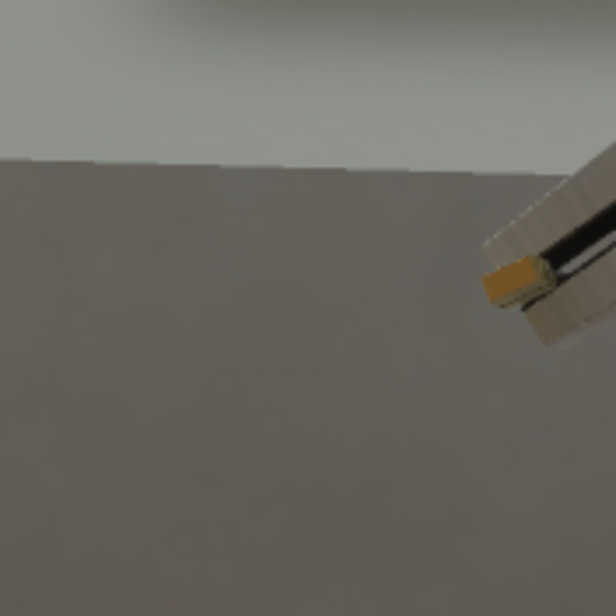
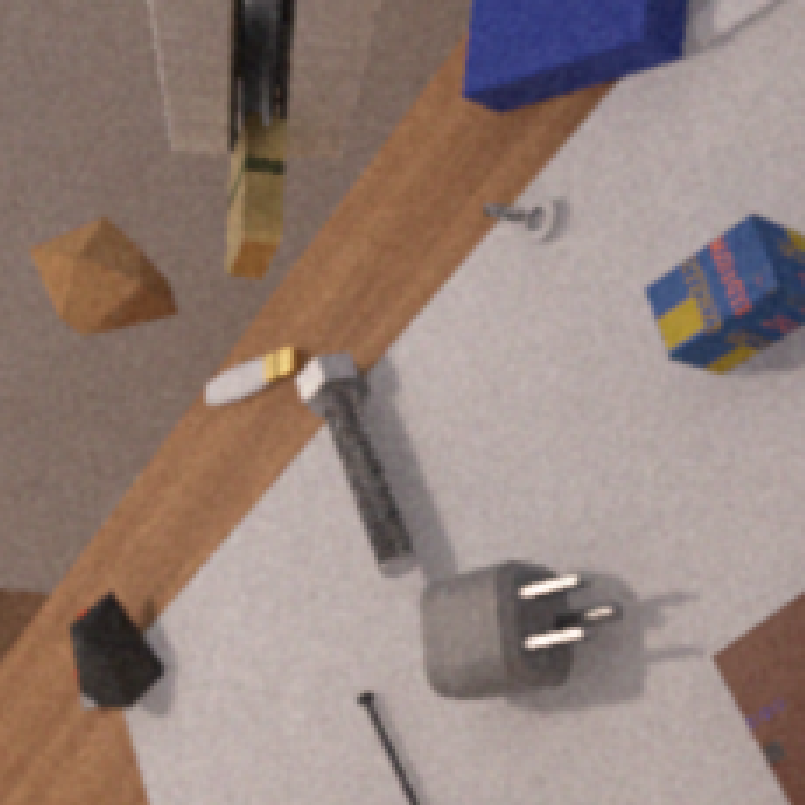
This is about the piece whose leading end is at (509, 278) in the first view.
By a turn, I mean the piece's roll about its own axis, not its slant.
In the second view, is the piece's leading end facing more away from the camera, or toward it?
Toward
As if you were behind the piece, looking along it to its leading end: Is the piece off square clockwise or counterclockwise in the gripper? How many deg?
Counterclockwise, 11°
